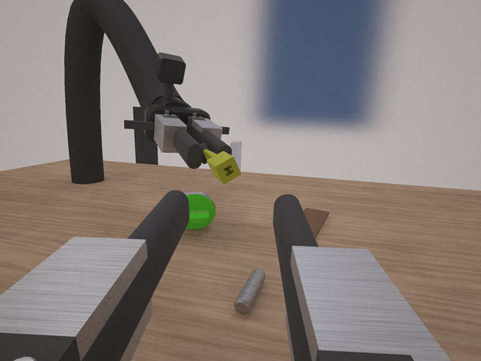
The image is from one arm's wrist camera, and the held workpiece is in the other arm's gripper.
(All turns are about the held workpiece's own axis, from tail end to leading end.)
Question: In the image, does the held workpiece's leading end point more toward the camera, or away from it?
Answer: Toward
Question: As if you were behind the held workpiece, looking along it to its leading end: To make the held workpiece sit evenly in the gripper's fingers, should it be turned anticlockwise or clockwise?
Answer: Anticlockwise
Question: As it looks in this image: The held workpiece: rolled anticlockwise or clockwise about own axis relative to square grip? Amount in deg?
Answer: Anticlockwise, 31 deg
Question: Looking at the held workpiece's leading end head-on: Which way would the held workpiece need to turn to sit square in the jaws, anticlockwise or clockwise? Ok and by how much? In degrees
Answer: Clockwise, 31 deg
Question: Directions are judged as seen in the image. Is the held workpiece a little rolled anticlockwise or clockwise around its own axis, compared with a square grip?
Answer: Anticlockwise
